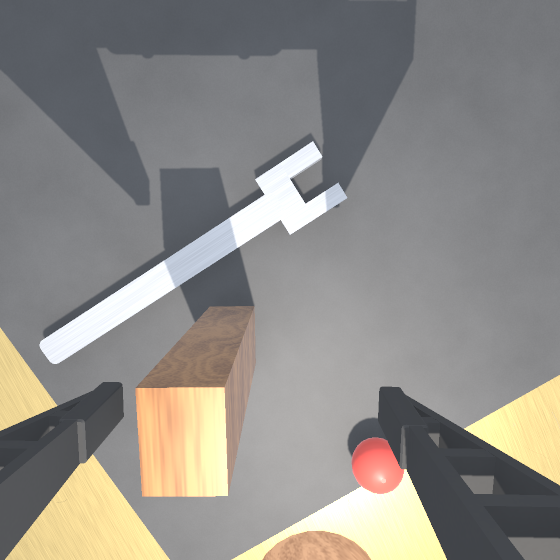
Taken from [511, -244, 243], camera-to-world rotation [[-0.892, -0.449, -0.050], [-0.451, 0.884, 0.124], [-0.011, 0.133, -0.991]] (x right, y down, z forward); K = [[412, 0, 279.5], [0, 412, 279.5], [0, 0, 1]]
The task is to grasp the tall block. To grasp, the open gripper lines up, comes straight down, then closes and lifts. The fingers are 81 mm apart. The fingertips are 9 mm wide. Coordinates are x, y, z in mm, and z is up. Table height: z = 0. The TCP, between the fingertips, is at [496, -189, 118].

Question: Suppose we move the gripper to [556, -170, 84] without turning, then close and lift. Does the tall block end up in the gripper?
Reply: No.

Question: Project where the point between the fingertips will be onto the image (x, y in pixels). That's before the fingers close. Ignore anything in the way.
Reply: [101, 341]

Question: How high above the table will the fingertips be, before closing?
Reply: 84 mm

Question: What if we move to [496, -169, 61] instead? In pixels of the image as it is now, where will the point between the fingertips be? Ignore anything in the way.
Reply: [241, 385]
